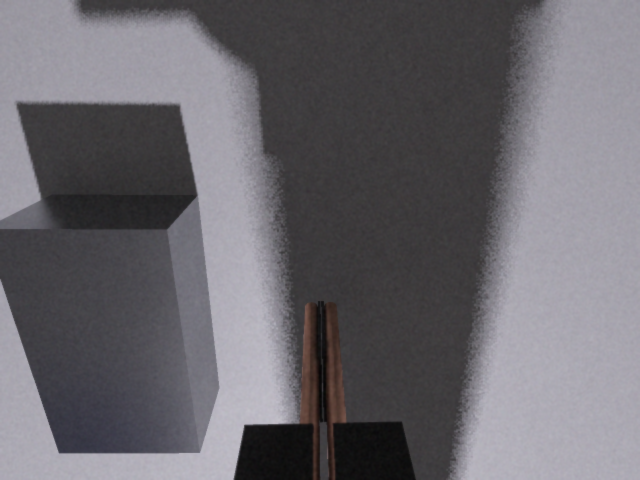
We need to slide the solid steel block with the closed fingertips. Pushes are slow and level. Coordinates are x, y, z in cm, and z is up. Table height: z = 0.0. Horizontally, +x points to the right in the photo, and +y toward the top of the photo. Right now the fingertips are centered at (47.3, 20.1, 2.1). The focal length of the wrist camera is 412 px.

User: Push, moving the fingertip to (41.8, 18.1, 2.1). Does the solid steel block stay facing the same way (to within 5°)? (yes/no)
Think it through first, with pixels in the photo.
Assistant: The push goes from (321, 330) to (159, 382).
In the photo, it goes mostly left.
The center of mass is at (127, 325). Projected to the push's height, it's at (120, 336).
The push's line passes below the center of mass.
Pushing left, below the center of mass, turns it clockwise.
Answer: no

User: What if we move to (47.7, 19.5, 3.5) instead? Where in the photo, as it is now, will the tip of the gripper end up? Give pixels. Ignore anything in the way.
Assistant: (335, 377)

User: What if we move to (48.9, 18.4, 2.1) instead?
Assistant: (371, 373)
